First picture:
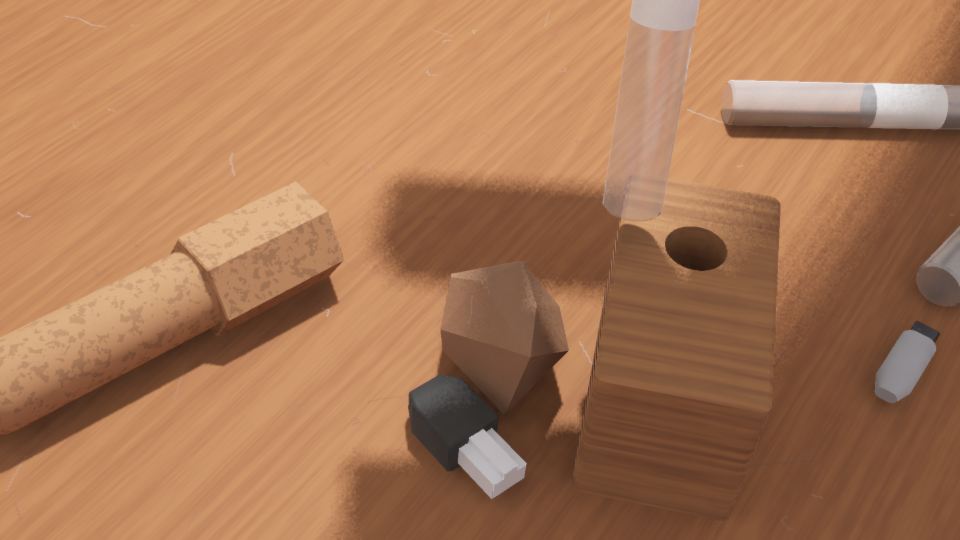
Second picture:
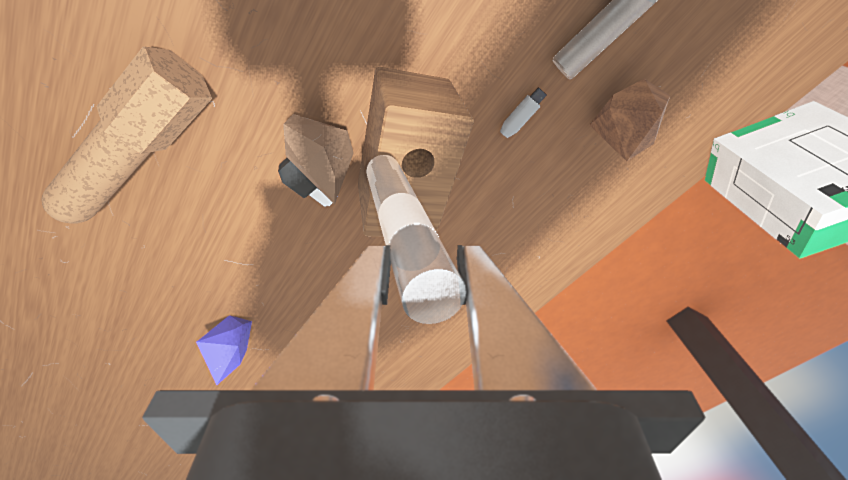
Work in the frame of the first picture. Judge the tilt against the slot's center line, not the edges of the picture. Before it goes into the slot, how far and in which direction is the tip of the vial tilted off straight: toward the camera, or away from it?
15.7° toward the camera

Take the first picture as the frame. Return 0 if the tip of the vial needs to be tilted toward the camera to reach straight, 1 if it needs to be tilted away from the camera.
1

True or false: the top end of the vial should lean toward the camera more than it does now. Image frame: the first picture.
True

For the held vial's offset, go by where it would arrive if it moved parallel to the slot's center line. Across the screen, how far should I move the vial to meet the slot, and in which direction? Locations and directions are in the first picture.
19 mm to the right

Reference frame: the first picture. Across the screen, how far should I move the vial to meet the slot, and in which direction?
19 mm to the right

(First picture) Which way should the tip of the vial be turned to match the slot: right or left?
Left
